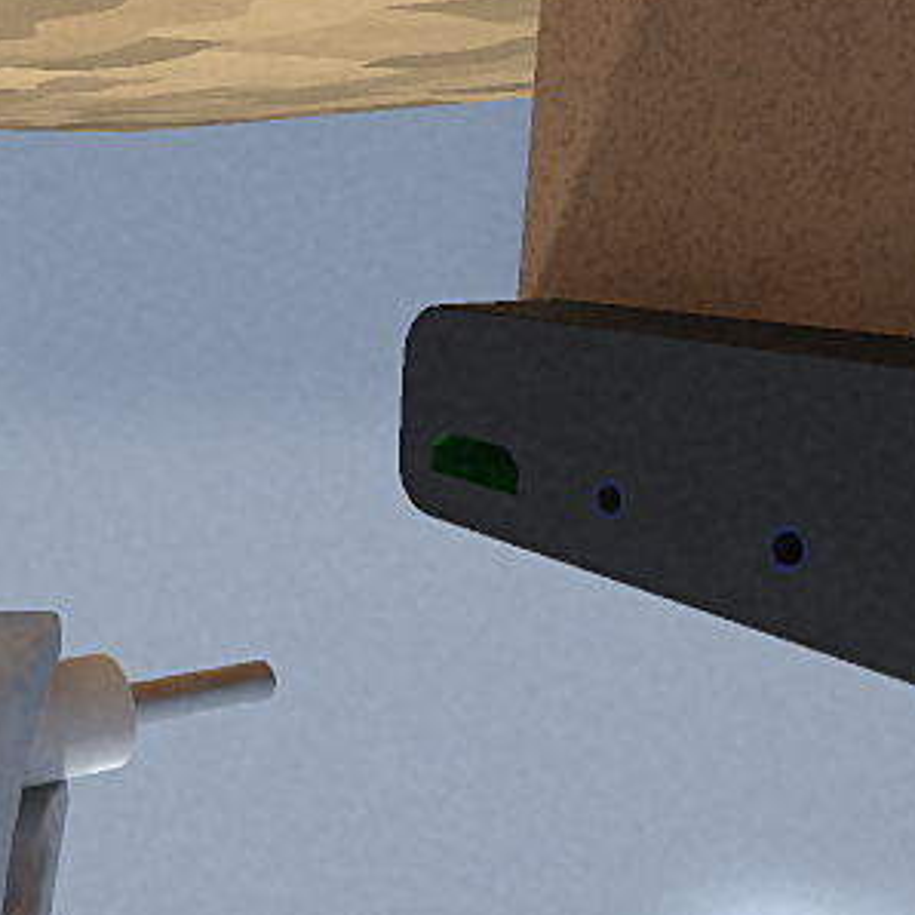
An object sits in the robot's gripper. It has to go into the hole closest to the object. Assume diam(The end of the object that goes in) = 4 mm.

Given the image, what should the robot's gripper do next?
Tilt the object's tail end 6.9° away from the camera, pivoting on its tip. Move the object 2 mm up in the image and 5 mm away from the camera. Then push it straight in.
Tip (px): (267, 679)
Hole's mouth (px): (787, 548)
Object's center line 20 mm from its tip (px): (86, 713)
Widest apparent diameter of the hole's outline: 36 px
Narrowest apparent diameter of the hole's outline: 31 px
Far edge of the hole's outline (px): (772, 552)
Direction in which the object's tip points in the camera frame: [0.81, -0.12, 0.58]
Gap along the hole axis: 84 mm
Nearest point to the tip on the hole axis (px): (240, 662)
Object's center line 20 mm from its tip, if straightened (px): (76, 720)
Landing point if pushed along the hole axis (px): (822, 558)
